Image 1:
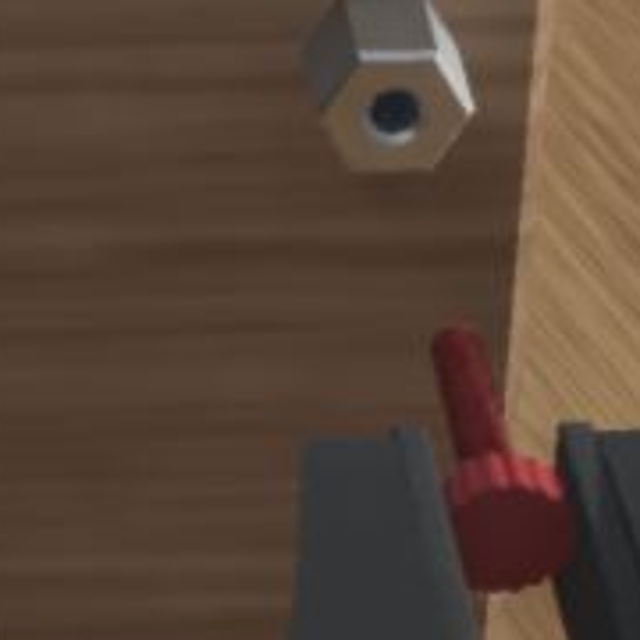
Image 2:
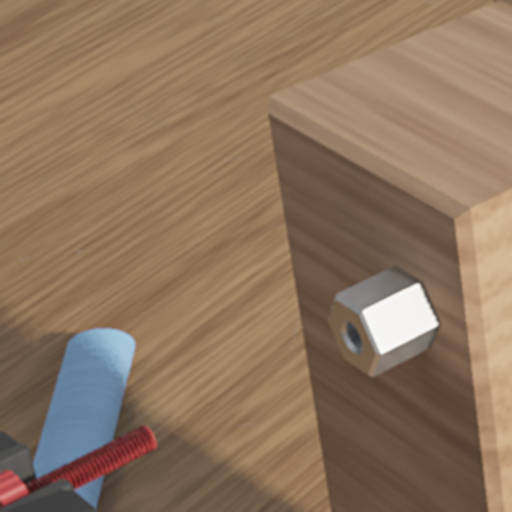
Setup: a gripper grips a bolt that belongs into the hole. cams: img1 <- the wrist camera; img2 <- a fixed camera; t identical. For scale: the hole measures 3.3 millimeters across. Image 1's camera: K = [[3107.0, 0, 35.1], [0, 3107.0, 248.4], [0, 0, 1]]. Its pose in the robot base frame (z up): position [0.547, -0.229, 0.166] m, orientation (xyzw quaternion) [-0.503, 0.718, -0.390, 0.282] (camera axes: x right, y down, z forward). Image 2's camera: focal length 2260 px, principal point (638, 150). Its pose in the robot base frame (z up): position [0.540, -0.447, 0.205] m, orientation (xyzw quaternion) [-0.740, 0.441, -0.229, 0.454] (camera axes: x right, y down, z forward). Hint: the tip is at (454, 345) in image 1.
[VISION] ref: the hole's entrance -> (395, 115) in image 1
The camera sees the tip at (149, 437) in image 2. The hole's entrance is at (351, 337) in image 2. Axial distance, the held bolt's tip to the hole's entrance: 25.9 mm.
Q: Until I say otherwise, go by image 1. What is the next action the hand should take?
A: It's lined up and straight, so push it straight in.
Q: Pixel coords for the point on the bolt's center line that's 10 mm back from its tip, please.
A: (483, 450)
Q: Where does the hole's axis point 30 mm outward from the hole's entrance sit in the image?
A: (465, 388)
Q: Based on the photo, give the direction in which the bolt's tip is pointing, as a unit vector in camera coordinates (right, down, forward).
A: [-0.04, -0.54, 0.84]
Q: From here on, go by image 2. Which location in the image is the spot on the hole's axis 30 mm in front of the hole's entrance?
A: (115, 455)
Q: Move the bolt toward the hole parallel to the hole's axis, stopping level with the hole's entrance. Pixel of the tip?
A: (351, 336)
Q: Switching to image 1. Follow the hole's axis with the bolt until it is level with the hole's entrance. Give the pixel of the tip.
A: (395, 114)
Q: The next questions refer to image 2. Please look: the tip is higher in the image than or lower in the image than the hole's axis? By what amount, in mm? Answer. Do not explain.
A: 0.1 mm higher
